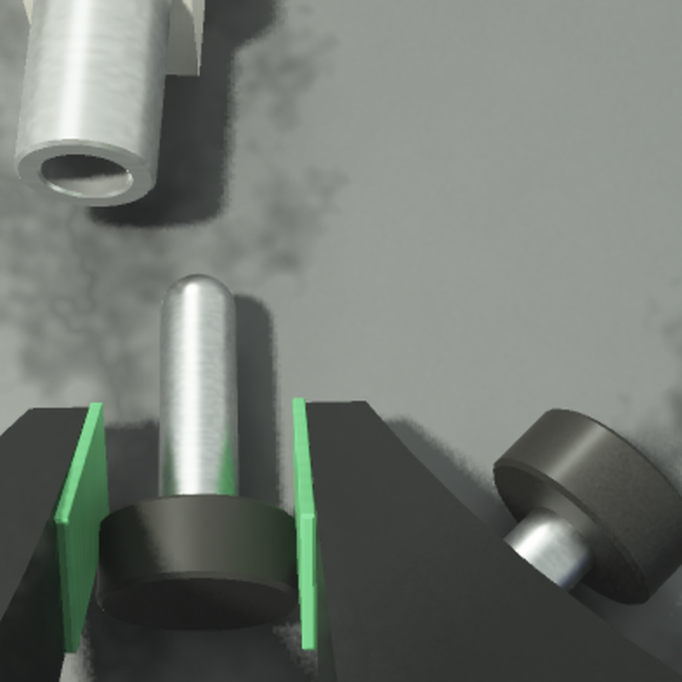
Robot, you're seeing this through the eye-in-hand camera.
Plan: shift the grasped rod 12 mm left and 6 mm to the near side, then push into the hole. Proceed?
No. Swing the grasped rod's back end 4° left and 5° to the far side, pivoting on its tip. Then make that move, and slide it straight in.
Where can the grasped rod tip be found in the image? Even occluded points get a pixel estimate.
(198, 278)
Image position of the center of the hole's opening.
(85, 176)
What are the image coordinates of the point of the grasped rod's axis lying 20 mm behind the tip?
(198, 461)
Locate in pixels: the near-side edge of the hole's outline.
(85, 156)
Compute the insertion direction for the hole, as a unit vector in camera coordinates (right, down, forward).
[0.07, -0.95, 0.31]
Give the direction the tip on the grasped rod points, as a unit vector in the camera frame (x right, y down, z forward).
[0.00, -0.92, 0.39]
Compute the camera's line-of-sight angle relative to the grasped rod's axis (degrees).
62°
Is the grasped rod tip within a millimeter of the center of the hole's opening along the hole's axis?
No
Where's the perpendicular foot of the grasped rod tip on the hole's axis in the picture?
(78, 243)
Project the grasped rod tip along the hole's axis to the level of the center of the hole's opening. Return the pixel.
(203, 214)
